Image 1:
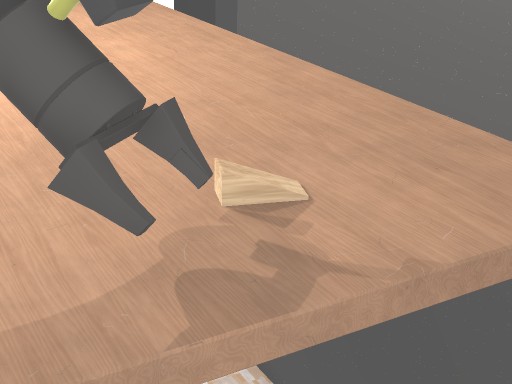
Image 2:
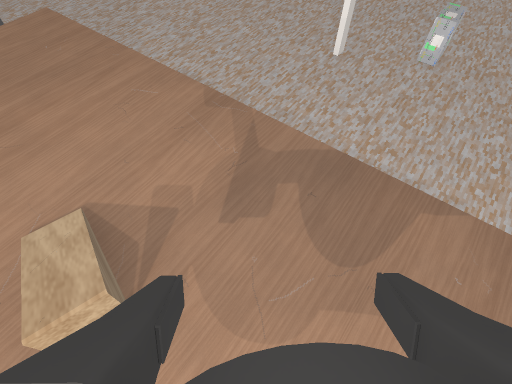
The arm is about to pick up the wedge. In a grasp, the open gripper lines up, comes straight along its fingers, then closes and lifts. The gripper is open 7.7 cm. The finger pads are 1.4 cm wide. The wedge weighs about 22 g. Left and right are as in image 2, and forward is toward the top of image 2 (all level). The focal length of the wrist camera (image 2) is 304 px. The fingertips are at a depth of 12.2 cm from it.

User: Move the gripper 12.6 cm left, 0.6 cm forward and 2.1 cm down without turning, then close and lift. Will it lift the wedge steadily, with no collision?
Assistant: No.
